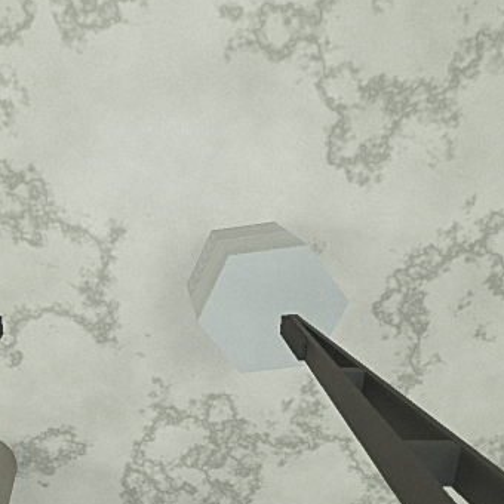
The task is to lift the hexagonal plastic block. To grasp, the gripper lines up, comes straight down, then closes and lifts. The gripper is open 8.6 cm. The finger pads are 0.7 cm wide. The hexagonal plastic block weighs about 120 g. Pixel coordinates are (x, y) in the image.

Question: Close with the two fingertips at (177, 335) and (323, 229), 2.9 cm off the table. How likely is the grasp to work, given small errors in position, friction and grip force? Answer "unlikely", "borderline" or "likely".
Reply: likely
